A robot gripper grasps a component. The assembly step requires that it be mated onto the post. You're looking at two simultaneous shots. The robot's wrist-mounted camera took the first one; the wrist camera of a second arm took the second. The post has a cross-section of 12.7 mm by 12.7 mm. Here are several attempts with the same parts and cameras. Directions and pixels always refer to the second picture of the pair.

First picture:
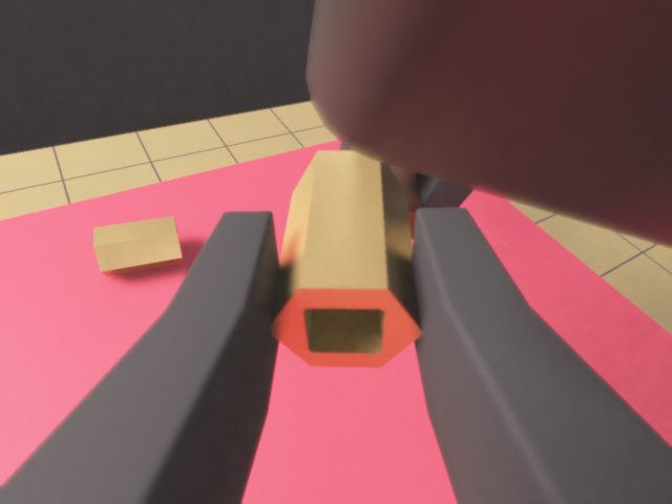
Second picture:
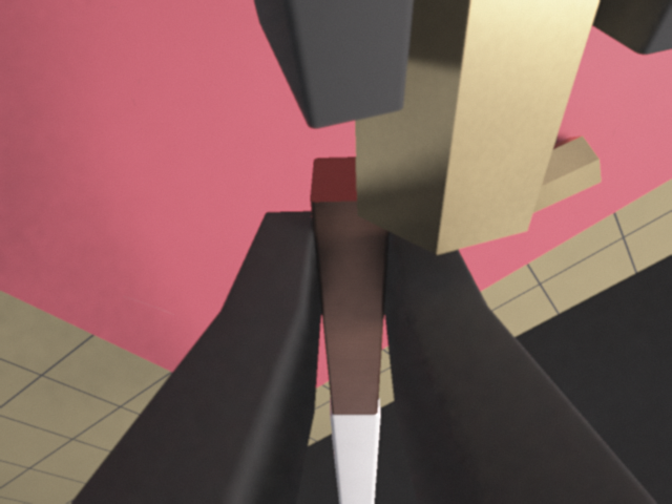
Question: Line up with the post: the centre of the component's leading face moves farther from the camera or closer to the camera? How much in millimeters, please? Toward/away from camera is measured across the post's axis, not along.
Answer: 5 mm farther

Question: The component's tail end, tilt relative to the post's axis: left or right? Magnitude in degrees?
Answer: 1° left
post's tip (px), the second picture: (350, 177)
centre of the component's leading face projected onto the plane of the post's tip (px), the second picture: (440, 201)
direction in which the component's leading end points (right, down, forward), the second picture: [0.06, 0.75, 0.66]

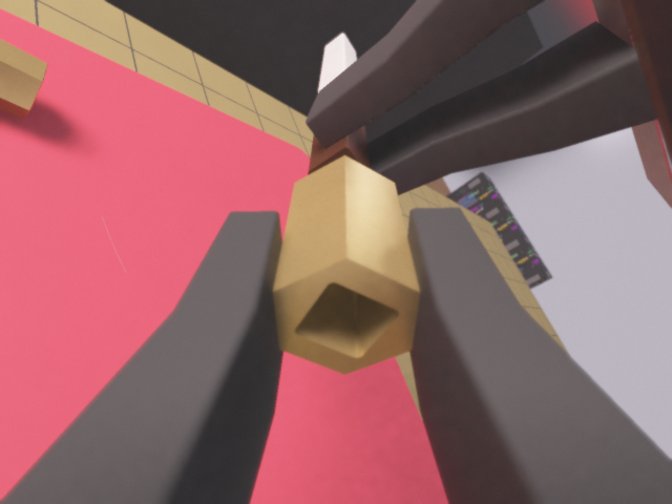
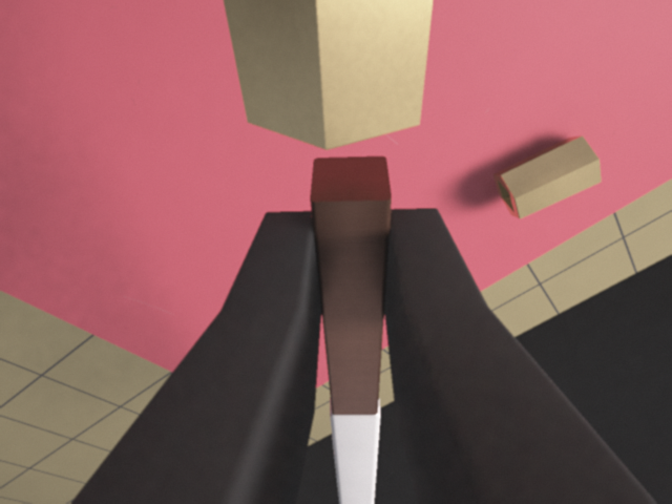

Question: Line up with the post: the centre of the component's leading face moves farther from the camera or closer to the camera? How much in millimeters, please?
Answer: 0 mm

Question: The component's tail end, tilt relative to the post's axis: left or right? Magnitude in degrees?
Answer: 0°
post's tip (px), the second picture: (350, 177)
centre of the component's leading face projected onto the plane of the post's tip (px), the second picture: (339, 177)
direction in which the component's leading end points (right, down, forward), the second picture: [0.04, 0.72, 0.70]

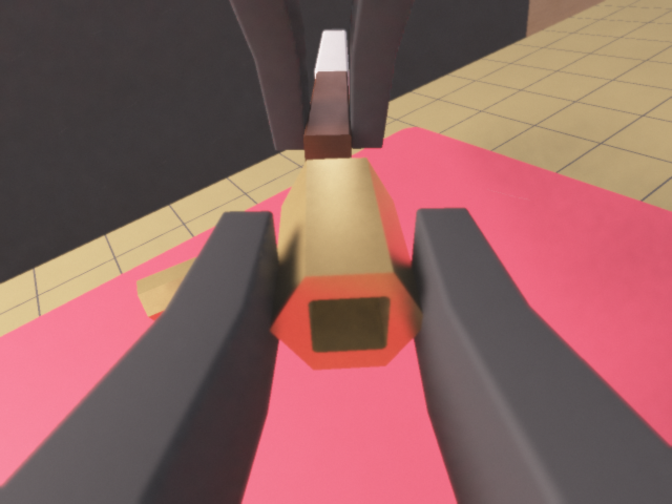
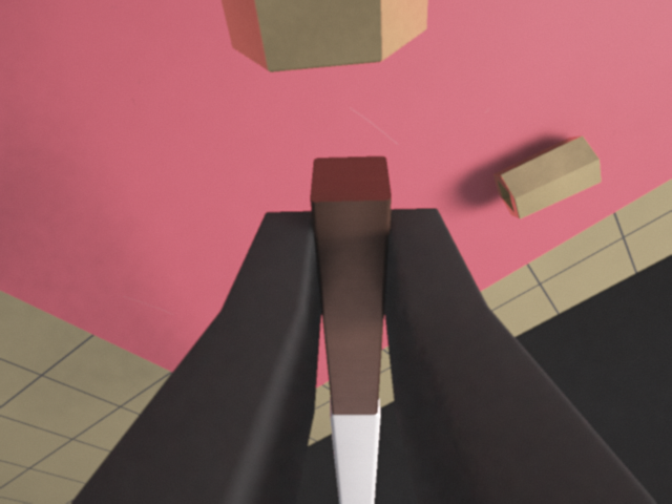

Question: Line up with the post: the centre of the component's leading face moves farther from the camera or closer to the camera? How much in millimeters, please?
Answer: 3 mm closer

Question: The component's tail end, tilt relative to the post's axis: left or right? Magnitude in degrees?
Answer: 3° left
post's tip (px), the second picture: (350, 177)
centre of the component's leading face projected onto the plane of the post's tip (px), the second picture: (334, 168)
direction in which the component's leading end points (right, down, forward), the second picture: [0.09, 0.75, 0.65]

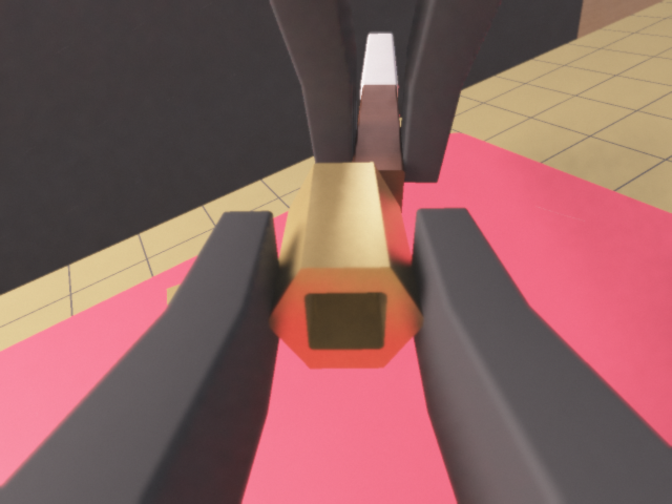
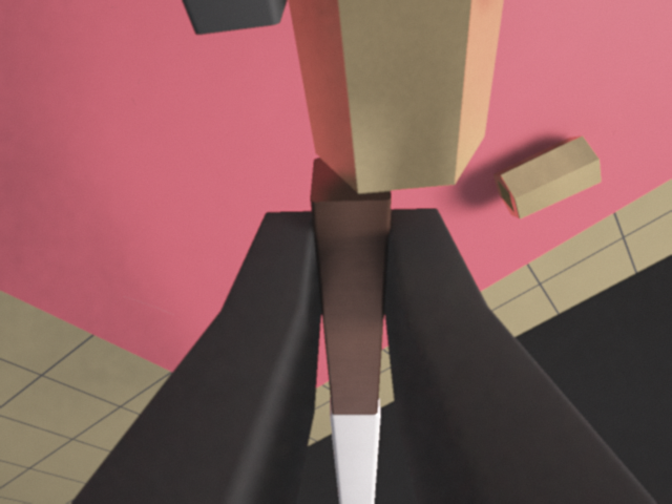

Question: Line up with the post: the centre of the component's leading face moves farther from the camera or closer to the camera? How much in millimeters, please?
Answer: 2 mm closer

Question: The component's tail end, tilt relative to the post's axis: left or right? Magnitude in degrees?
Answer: 5° left
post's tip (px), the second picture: (350, 177)
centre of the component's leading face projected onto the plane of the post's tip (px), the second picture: (396, 171)
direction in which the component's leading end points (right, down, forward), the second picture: [0.12, 0.70, 0.70]

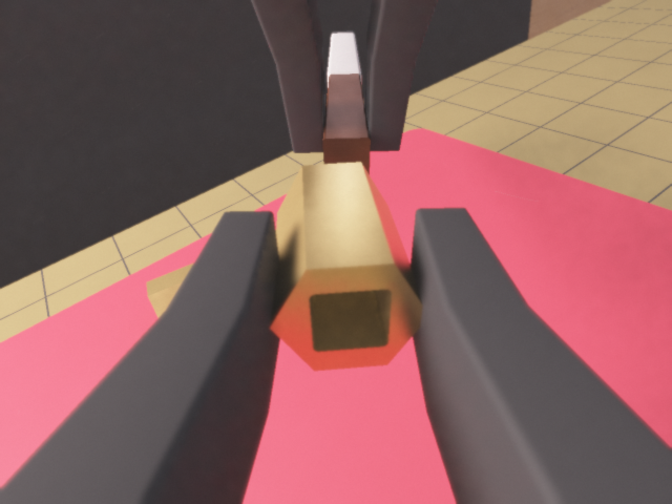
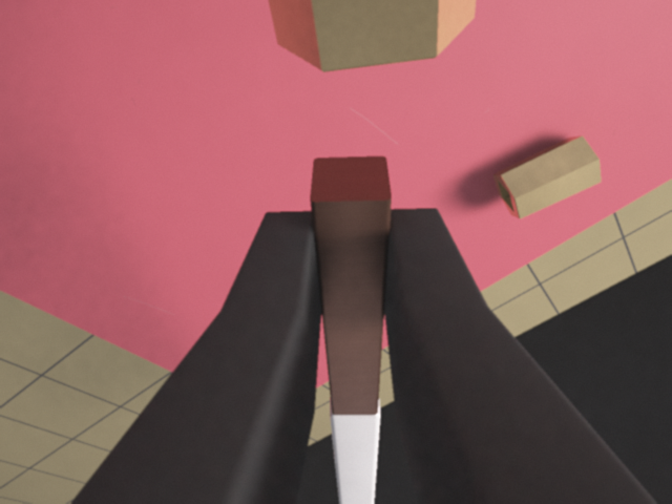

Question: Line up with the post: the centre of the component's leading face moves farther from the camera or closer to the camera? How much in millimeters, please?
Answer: 3 mm closer

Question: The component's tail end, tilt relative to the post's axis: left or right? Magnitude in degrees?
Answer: 5° left
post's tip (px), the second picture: (350, 177)
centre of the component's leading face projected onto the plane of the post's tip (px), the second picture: (371, 166)
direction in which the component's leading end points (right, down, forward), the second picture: [0.13, 0.71, 0.69]
